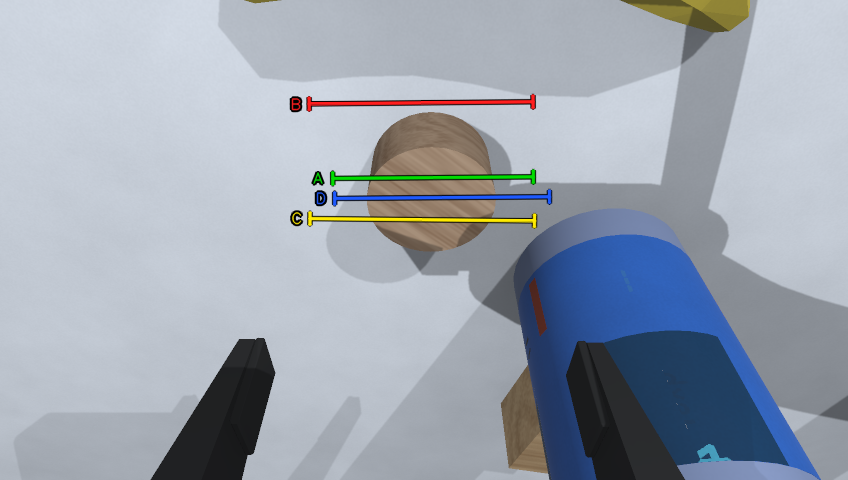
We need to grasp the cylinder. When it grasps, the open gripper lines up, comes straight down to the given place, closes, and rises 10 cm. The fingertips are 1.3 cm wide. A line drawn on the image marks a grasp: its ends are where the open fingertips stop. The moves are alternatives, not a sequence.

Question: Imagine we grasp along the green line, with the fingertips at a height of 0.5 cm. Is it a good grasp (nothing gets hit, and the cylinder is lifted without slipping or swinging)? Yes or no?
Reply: Yes

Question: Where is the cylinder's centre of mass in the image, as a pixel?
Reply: (431, 183)

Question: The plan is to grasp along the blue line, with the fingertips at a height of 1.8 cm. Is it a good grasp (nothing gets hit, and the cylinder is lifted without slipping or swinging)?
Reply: Yes
